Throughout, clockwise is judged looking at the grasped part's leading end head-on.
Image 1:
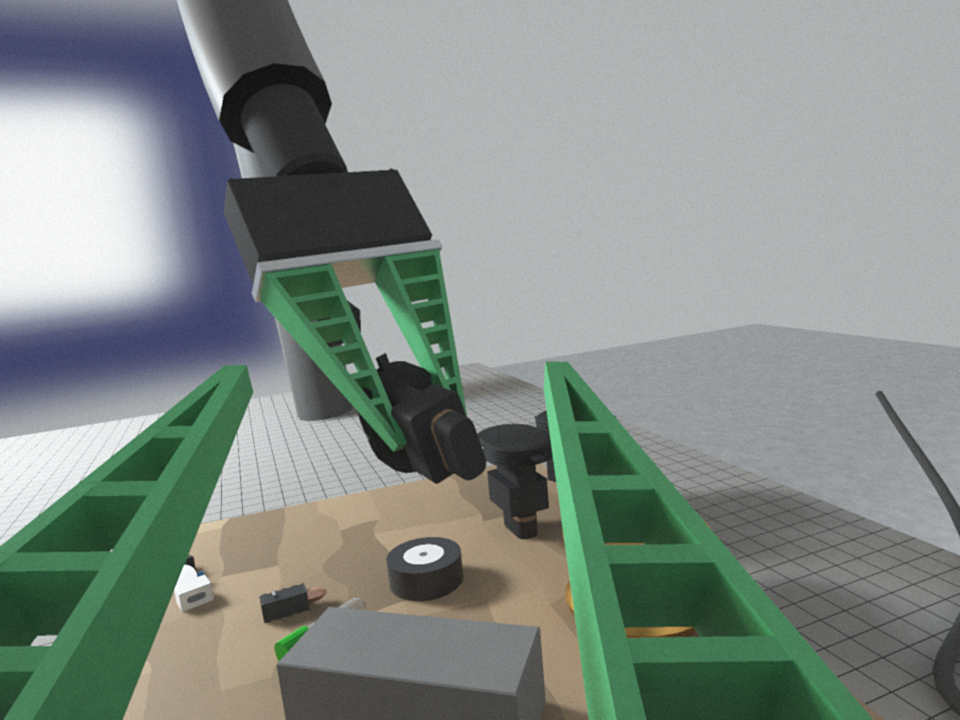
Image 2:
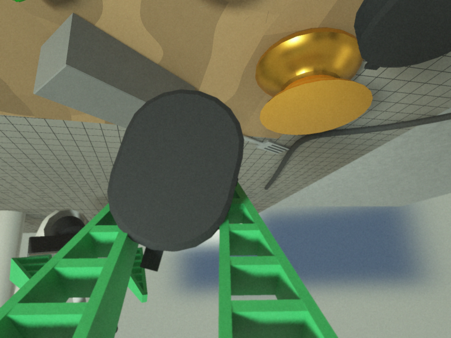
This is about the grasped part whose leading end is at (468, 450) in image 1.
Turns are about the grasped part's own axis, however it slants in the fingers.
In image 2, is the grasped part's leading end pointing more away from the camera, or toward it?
away
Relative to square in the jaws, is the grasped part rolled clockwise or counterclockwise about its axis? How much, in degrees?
counterclockwise, 15°
